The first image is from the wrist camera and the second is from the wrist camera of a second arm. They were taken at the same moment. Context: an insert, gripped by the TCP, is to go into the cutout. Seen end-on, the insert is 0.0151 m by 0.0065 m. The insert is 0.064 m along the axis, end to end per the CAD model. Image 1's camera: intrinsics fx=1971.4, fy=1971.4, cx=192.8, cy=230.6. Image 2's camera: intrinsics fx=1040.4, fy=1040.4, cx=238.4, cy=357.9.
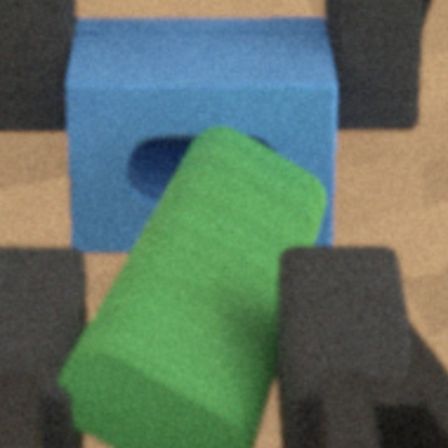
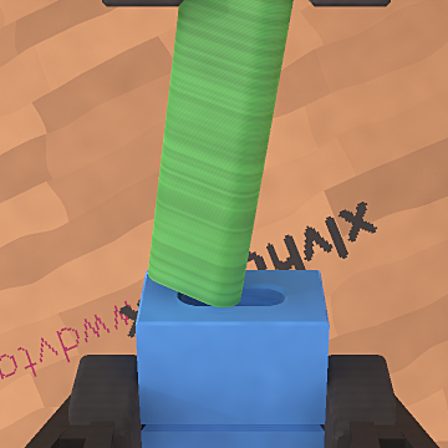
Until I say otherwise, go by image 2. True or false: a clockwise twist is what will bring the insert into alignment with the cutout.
False
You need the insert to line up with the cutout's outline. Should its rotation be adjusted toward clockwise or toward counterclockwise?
It should be adjusted toward counterclockwise.
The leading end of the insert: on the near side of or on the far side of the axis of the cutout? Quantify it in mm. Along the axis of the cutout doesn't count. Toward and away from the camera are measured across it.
0 mm
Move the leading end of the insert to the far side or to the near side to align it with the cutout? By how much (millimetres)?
0 mm
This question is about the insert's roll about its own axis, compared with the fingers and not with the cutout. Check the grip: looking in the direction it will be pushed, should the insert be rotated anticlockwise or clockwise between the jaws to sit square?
It should be rotated anticlockwise between the jaws.
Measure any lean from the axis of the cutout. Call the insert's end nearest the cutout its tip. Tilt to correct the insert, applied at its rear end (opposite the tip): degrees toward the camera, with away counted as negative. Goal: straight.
-6°
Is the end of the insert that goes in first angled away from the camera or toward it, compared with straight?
away
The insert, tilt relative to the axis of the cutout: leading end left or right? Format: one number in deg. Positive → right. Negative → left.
-8
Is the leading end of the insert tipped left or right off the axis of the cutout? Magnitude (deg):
8 deg left
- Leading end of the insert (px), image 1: (258, 177)
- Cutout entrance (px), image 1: (201, 171)
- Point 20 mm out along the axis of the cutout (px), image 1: (202, 249)
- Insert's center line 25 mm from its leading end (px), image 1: (225, 253)
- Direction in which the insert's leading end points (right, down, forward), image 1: [0.15, -0.30, 0.94]
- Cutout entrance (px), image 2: (232, 294)
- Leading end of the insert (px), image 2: (193, 285)
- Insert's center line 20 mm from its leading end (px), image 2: (212, 160)
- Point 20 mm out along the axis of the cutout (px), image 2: (232, 164)
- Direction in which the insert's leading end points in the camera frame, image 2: [-0.15, 0.82, 0.55]
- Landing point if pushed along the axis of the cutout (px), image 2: (194, 294)
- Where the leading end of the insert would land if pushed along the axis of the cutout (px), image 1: (257, 172)
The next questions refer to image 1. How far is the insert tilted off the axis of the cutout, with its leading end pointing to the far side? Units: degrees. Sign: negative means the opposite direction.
6
